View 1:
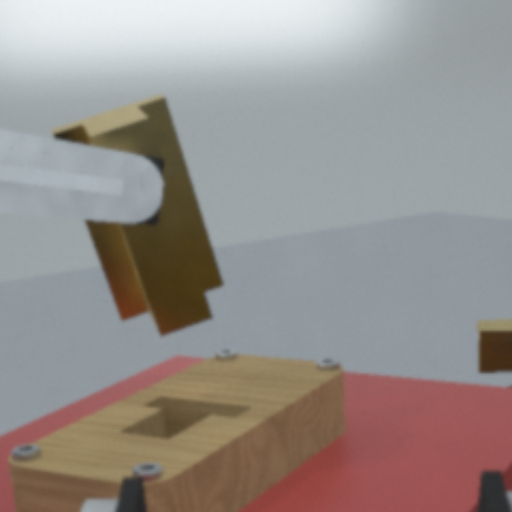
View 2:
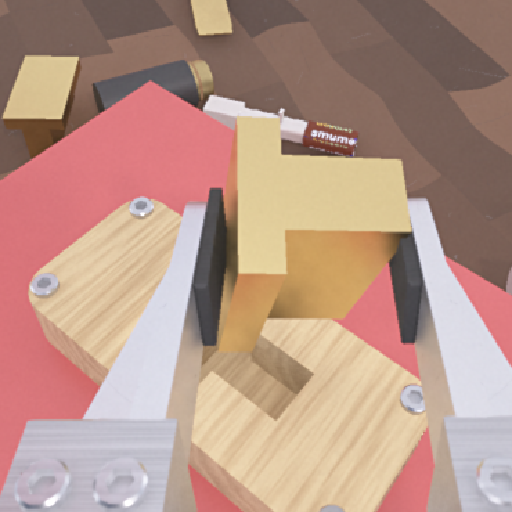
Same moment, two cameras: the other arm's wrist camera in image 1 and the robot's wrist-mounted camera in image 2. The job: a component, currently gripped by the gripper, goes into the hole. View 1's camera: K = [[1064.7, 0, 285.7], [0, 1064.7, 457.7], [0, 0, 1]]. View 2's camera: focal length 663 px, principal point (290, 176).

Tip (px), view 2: (280, 289)
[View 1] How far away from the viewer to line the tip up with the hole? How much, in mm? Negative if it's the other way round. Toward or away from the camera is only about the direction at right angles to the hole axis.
6.2
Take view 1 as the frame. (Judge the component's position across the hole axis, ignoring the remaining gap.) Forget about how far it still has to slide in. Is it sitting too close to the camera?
Yes
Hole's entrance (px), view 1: (175, 417)
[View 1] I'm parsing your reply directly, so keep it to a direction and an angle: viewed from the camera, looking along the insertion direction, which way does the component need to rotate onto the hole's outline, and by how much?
clockwise 42°
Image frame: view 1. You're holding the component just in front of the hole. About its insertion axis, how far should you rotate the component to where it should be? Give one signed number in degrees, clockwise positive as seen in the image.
+42°
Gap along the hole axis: 28.4 mm
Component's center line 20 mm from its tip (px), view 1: (150, 231)
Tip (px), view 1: (177, 311)
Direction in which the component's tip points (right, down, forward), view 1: [0.26, 0.85, 0.47]
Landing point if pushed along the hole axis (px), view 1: (187, 424)
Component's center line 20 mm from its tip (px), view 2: (296, 254)
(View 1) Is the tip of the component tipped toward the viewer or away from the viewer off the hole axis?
Away
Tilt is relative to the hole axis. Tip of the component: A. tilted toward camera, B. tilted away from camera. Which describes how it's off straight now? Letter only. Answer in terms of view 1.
B
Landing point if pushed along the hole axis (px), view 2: (275, 353)
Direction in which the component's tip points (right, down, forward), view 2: [-0.16, 0.47, 0.87]
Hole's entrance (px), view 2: (248, 361)
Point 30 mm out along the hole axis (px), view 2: (250, 293)
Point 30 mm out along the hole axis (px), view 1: (165, 299)
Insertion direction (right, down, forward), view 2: [-0.06, 0.67, 0.74]
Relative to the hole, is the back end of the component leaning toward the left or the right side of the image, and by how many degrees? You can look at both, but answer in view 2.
Toward the right side, 6 degrees
